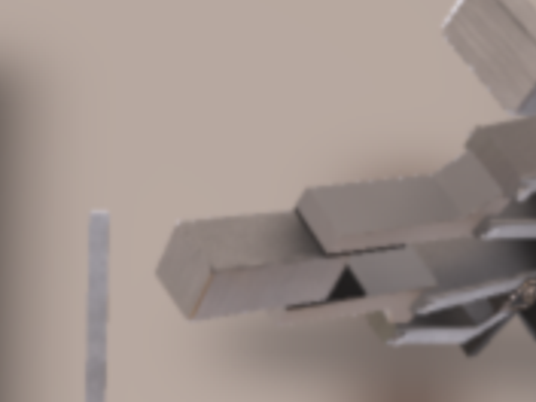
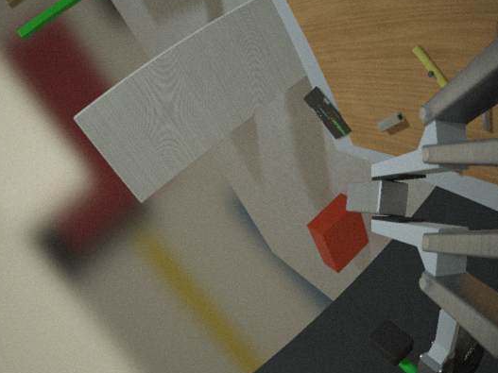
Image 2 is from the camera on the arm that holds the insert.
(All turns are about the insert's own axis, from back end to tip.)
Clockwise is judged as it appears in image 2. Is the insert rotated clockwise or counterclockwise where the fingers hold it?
Clockwise
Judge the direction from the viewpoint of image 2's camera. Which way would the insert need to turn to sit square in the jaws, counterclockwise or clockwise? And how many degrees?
Counterclockwise, 6.4°
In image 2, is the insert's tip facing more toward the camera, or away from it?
Away
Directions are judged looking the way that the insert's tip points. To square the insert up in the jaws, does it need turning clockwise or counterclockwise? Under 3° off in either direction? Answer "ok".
Counterclockwise
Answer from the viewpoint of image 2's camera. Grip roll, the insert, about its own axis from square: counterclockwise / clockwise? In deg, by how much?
Clockwise, 6.4°
